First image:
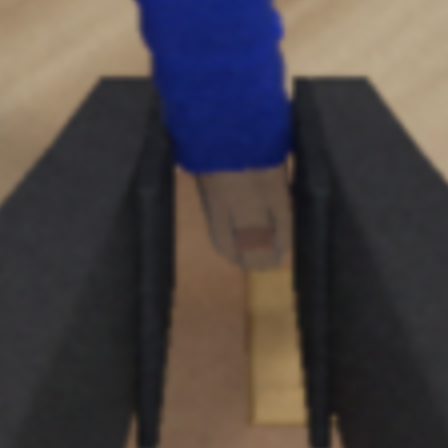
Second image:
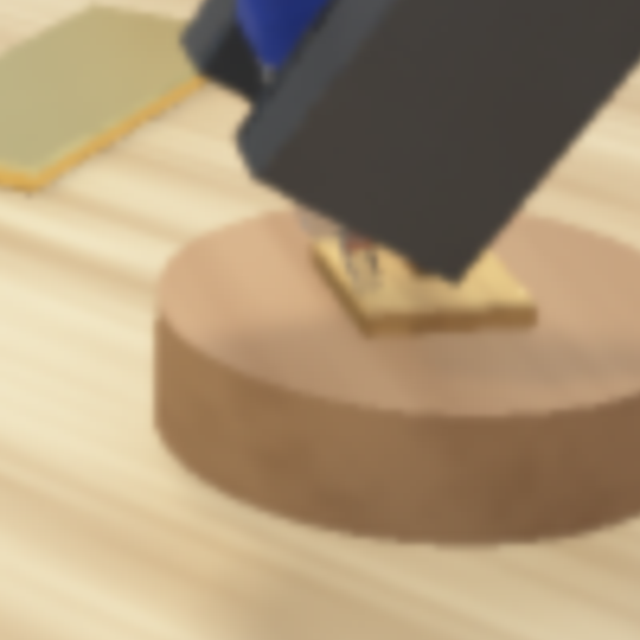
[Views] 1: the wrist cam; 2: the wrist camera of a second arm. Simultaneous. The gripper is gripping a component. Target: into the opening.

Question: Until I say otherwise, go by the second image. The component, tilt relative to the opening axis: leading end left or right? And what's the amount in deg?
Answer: Right, 13°
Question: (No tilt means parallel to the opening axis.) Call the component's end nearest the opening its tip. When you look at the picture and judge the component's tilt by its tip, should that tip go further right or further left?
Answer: The tip should go further left.
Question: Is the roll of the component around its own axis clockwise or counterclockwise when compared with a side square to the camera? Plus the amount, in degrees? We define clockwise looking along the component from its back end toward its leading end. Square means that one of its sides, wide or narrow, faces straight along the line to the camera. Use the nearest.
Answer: Hard to tell from this view: probably between 13° clockwise and 48° counterclockwise. I'd look again from closer, or from another side.
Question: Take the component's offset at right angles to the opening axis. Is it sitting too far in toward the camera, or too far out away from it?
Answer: Too far in toward the camera
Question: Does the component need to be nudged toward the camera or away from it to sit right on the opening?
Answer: Away from it
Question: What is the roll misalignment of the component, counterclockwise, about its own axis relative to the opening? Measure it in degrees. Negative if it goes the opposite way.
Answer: 0
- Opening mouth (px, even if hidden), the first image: (330, 343)
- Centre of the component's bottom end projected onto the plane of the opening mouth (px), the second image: (362, 306)
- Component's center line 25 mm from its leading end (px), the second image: (301, 10)
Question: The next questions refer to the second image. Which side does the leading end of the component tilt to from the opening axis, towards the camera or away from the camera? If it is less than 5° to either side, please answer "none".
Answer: Away
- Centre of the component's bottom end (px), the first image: (260, 262)
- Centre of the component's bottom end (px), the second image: (364, 279)
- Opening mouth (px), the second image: (421, 268)
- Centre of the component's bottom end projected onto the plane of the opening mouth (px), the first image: (257, 266)
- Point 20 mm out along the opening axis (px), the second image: (437, 26)
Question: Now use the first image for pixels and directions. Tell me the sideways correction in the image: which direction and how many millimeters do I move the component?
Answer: Right, 7.0 mm
